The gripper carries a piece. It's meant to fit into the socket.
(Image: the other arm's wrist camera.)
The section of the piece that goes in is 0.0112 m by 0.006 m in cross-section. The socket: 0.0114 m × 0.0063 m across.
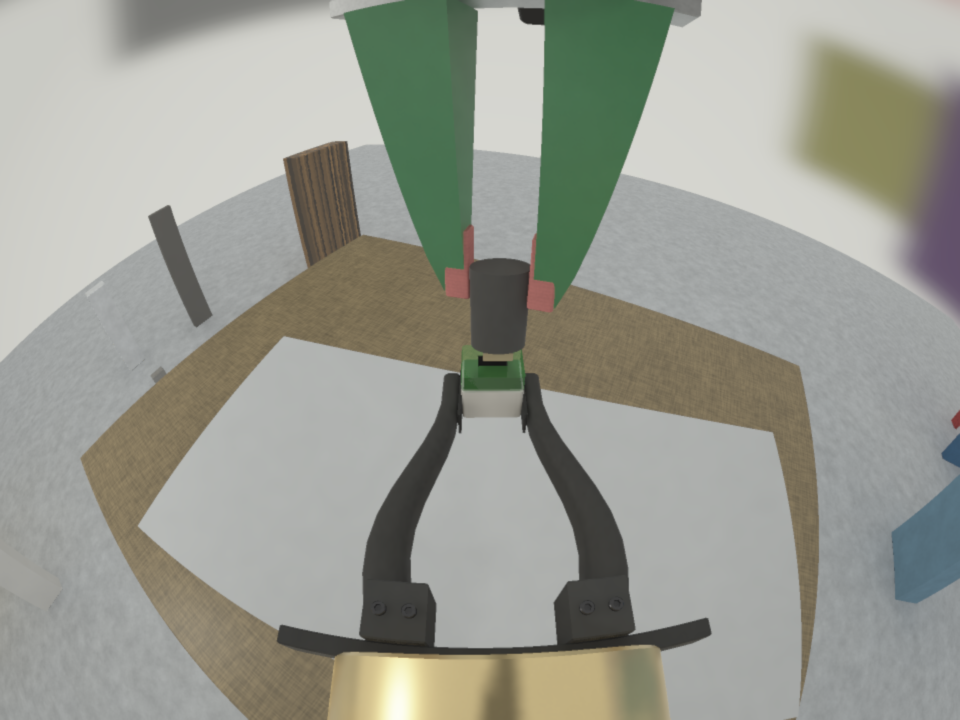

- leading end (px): (497, 356)
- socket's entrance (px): (492, 360)
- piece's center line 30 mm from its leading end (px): (500, 288)
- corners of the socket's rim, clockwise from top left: (477, 355), (506, 355), (507, 366), (477, 366)
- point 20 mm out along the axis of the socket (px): (493, 318)
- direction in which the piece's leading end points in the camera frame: [0.00, 0.74, 0.67]
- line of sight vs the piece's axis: 49°
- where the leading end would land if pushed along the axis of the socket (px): (497, 361)
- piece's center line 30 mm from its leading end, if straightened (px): (500, 288)
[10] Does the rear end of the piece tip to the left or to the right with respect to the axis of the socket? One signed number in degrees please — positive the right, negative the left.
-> 0
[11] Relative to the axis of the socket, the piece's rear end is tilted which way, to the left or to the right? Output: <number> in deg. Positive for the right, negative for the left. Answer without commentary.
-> 0
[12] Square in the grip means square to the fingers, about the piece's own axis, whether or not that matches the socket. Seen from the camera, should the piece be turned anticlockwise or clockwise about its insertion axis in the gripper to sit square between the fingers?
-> Clockwise
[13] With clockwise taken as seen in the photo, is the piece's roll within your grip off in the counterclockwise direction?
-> Yes
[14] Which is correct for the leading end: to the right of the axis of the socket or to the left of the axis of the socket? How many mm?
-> right, 1.9 mm
